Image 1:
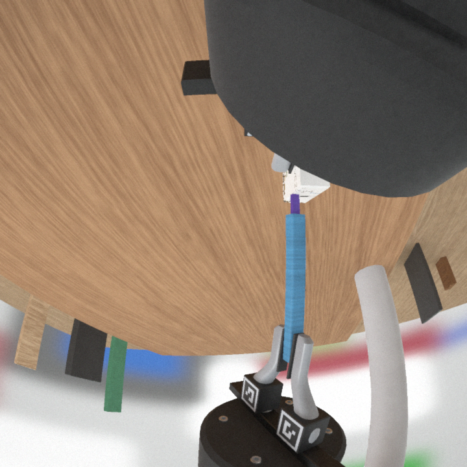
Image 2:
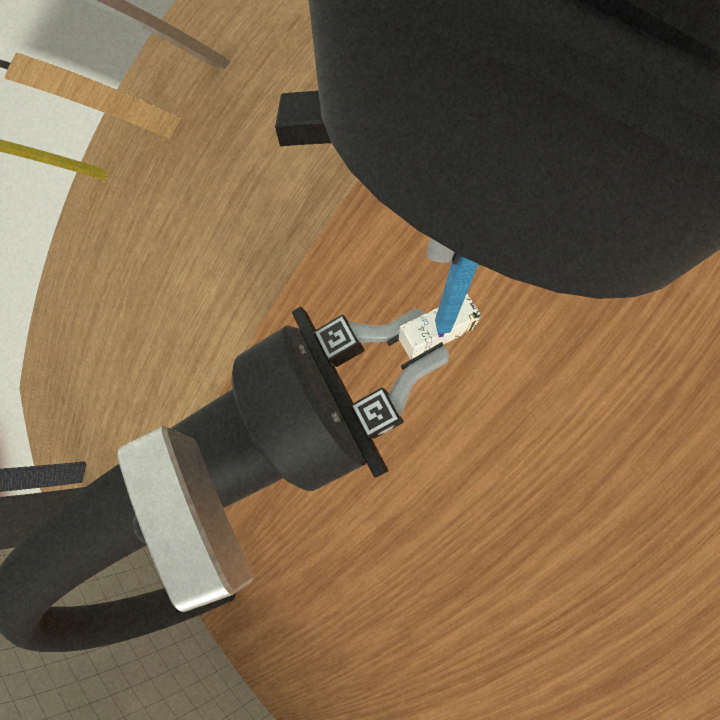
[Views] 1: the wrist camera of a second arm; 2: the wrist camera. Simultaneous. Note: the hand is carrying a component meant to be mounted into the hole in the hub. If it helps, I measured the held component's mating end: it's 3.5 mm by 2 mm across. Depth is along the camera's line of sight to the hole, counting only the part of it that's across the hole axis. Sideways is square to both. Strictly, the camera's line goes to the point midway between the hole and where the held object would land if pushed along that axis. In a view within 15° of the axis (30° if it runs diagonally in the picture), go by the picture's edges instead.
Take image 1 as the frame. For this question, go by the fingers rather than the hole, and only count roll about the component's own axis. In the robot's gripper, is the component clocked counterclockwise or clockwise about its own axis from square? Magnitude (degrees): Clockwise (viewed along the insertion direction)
Unclear from this view: probably between 18.0 deg clockwise and 14.0 deg counterclockwise. I'd look again from closer, or from another side.
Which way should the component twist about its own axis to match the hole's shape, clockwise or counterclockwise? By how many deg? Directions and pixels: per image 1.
Can't tell exactly from this view: somewhere between 8.0 deg counterclockwise and 41.0 deg counterclockwise. I'd look again from closer, or from another side.
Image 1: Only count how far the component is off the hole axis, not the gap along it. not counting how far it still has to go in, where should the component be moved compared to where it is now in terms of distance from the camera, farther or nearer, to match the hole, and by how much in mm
farther, 5.7 mm
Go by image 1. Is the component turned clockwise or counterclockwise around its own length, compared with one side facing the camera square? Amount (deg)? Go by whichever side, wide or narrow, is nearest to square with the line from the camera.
Unclear from this view: somewhere between 48.0 deg clockwise and 11.0 deg counterclockwise. A closer look or another angle would help.
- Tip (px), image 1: (294, 194)
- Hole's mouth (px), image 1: (304, 196)
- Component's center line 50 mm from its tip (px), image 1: (294, 307)
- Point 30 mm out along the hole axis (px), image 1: (305, 261)
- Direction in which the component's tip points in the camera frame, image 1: [0.00, -1.00, 0.05]
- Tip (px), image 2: (440, 333)
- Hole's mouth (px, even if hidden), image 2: (442, 319)
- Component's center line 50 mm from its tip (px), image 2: (460, 274)
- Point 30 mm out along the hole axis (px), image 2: (453, 286)
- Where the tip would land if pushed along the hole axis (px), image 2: (440, 333)
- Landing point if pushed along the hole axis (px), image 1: (294, 194)
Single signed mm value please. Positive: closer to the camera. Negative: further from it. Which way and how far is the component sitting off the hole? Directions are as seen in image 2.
7.0
